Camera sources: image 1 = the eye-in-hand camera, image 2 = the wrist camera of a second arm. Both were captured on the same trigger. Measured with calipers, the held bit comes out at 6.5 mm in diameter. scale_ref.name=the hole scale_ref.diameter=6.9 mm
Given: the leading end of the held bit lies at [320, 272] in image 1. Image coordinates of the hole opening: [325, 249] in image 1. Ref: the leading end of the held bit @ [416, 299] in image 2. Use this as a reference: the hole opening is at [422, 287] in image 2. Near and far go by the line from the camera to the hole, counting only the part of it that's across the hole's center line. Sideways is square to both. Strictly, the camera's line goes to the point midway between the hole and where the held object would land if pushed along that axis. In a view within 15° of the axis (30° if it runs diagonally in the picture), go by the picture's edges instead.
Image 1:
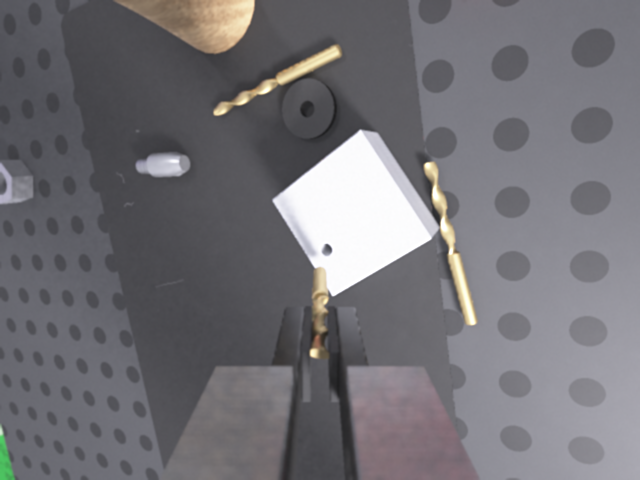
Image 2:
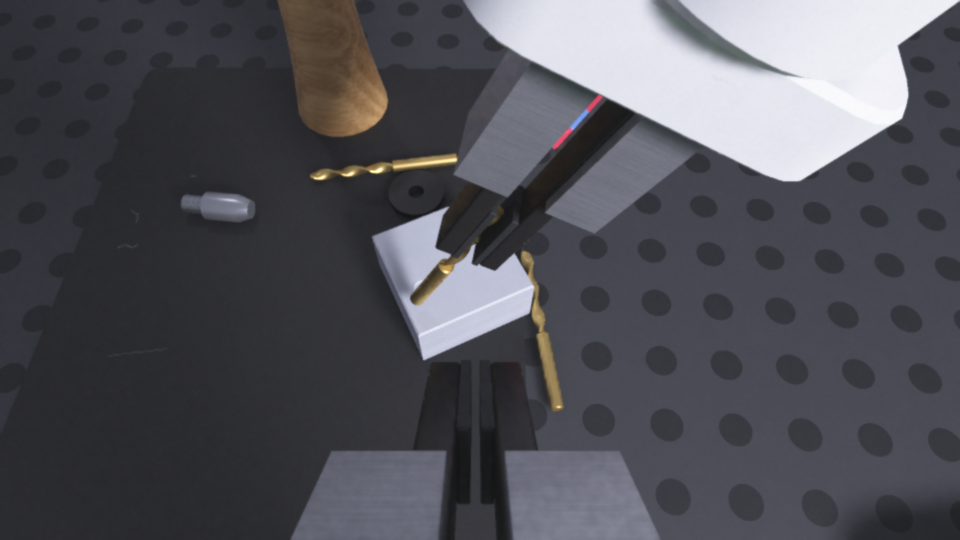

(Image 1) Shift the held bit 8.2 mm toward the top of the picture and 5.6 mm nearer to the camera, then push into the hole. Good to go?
Not yet. Tilt the held bit's tail end 13° toward the top of the picture and 20° further from the camera, pivoting on its leading end. Then make that move, and guide it straight in.
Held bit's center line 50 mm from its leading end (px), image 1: [320, 308]
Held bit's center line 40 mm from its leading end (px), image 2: [448, 263]
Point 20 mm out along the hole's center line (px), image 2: [419, 266]
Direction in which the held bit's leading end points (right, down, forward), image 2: [-0.40, 0.41, 0.82]
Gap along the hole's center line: 7.3 mm
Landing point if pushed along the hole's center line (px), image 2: [417, 306]
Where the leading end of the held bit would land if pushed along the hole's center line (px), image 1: [325, 268]
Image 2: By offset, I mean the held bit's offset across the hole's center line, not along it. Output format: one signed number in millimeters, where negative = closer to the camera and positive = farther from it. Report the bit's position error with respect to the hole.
-9.2
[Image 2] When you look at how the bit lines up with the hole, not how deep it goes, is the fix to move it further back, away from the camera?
Yes
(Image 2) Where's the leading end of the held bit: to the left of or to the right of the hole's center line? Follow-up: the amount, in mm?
Left, 3.7 mm
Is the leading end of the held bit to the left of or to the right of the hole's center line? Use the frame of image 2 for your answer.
Left
